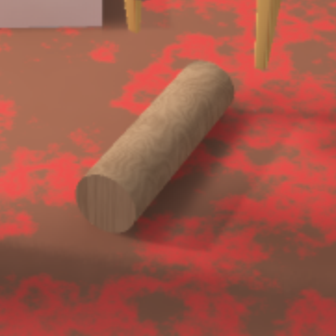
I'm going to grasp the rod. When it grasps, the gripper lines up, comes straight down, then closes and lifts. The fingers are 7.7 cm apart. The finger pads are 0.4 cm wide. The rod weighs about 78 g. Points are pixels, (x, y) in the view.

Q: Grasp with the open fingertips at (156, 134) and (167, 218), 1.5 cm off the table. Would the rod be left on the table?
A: Yes.
